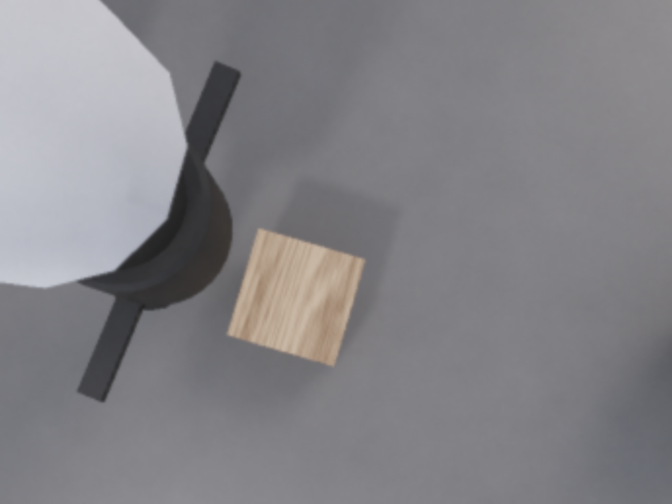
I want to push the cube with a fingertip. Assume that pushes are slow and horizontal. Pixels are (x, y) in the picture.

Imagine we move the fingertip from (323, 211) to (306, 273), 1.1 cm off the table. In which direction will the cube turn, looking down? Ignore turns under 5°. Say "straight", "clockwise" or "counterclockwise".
straight
